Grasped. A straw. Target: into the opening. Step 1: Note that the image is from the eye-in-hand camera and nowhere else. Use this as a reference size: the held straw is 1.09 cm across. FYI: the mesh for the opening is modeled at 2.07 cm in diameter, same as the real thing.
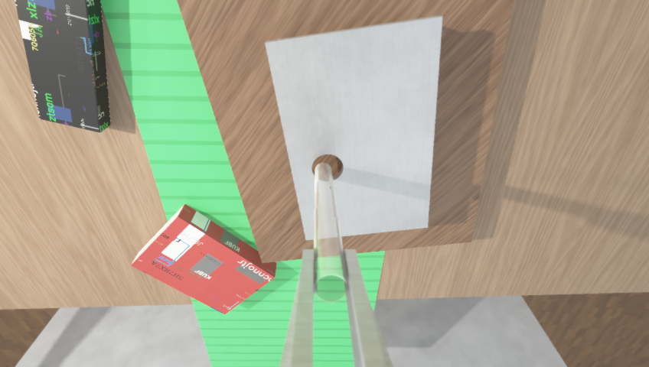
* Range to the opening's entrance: 21.2 cm
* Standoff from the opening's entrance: 1.4 mm
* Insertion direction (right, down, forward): [-0.01, -0.55, 0.84]
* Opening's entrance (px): (327, 168)
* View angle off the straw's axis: 18°
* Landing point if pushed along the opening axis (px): (323, 169)
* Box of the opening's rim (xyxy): [311, 154, 343, 181]
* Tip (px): (323, 170)
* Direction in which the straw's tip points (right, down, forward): [0.00, -0.35, 0.94]
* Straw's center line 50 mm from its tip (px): (325, 200)
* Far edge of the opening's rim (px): (328, 181)
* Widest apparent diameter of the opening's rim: 31 px
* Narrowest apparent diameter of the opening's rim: 27 px
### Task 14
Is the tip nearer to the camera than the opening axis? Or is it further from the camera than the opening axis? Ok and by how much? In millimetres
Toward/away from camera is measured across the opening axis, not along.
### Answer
Further, 0.7 mm
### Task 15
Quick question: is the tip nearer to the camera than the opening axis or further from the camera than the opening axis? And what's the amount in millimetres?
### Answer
Further, 0.7 mm
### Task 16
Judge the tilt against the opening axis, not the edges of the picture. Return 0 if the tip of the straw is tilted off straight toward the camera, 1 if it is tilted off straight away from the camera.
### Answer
1
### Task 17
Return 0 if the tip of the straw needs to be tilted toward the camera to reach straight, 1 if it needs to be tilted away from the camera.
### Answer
0
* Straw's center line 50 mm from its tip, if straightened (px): (325, 218)
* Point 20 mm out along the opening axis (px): (328, 184)
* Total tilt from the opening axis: 13°
